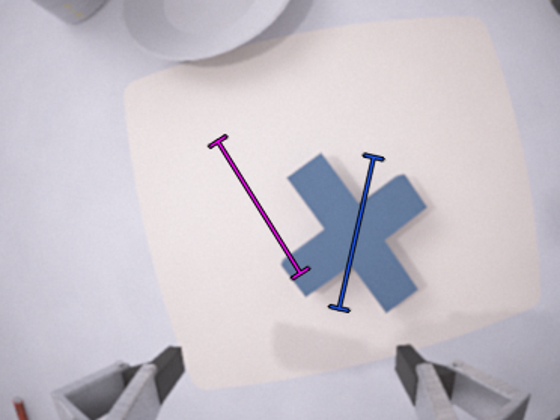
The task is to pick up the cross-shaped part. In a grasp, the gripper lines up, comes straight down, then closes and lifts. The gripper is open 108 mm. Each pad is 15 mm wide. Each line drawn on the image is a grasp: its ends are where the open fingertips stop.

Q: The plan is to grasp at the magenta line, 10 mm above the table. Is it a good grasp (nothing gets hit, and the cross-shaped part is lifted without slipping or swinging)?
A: No
